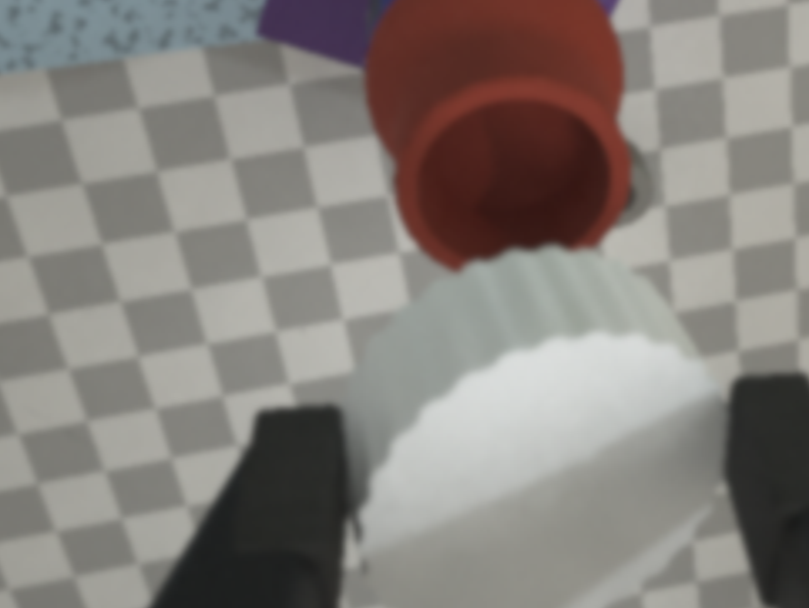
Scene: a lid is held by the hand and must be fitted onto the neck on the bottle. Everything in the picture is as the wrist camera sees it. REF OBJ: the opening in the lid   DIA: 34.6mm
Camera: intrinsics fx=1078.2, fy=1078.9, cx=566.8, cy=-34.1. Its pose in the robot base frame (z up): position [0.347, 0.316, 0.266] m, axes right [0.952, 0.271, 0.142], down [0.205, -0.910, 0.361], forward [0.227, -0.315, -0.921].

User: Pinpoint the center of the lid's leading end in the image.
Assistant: [515, 396]
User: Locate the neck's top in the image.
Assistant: [514, 185]
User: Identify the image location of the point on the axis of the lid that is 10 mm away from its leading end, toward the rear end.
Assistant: [543, 466]
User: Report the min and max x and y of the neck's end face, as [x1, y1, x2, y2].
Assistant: [398, 83, 627, 280]
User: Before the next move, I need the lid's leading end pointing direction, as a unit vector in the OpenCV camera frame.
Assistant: [-0.32, -0.36, 0.88]
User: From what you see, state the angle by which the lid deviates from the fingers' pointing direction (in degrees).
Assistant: 13
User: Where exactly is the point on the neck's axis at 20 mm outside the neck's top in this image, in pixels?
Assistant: [531, 278]
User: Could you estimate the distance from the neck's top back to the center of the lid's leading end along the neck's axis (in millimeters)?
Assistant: 33.5
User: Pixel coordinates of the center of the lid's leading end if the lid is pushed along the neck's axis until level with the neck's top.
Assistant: [491, 218]
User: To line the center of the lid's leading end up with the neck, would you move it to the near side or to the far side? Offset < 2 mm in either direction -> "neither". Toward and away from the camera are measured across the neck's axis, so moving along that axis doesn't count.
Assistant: near side
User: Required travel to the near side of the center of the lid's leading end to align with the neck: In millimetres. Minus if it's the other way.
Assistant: 4.6
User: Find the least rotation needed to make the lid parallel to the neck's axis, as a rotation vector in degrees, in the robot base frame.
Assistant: [2, -10, 0]
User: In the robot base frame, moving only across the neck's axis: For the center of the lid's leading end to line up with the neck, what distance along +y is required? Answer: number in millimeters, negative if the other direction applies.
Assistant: 5.7
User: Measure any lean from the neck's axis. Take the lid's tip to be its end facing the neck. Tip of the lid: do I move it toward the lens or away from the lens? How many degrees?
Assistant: Away from the lens, 2°
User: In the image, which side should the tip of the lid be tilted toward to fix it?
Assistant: Right
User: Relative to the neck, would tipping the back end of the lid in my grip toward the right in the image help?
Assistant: No
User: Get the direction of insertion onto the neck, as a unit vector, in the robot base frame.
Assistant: [0.00, 0.00, -1.00]
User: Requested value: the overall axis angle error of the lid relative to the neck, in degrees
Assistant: 11
